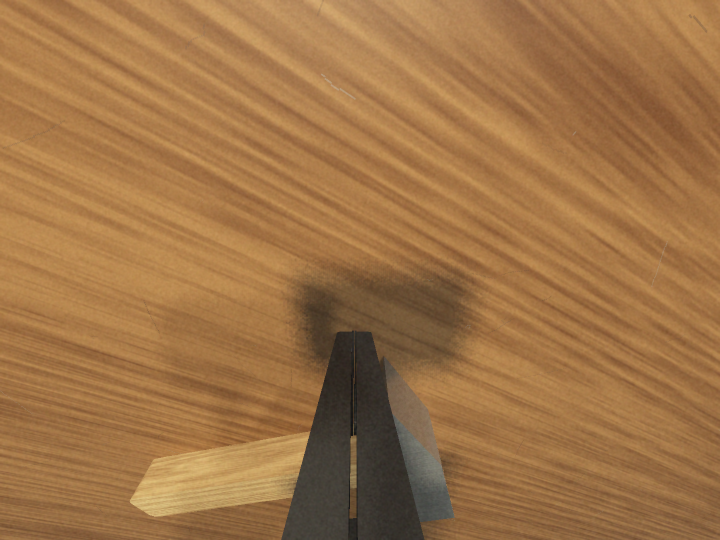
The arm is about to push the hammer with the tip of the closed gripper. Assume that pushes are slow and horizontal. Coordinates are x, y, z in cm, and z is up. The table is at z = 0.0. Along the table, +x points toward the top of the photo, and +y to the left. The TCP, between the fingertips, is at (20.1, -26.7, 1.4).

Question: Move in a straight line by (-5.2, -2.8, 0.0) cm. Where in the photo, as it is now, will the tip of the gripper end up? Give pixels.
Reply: (408, 410)

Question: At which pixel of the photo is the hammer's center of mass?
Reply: (399, 457)

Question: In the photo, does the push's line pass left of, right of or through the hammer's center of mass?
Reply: Right of it

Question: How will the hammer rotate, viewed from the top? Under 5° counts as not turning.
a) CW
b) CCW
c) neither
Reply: a
